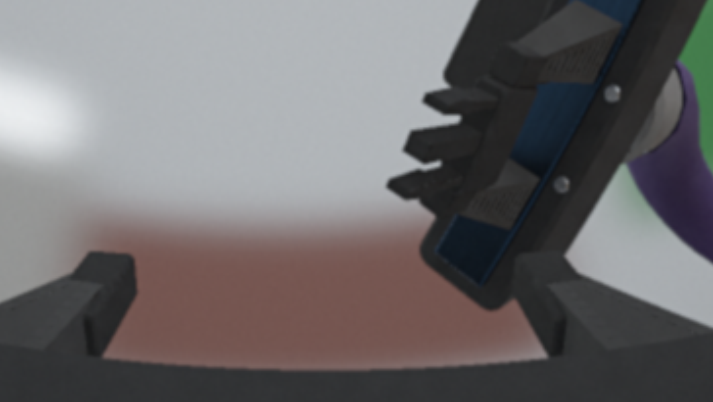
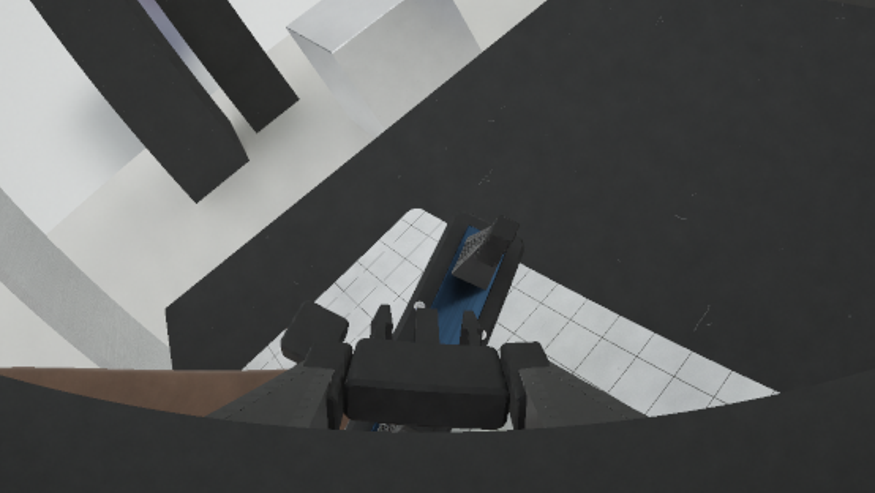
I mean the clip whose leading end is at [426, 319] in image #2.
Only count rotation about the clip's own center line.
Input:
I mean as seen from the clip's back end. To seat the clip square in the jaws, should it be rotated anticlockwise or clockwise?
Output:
Anticlockwise

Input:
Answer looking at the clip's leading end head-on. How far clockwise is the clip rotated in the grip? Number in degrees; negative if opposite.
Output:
-5

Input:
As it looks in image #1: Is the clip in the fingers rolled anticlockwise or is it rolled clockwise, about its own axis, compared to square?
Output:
Anticlockwise

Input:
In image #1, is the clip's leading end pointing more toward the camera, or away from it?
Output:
Toward

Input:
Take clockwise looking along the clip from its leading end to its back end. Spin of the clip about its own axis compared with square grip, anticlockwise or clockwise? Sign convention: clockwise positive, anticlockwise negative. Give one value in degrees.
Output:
-5
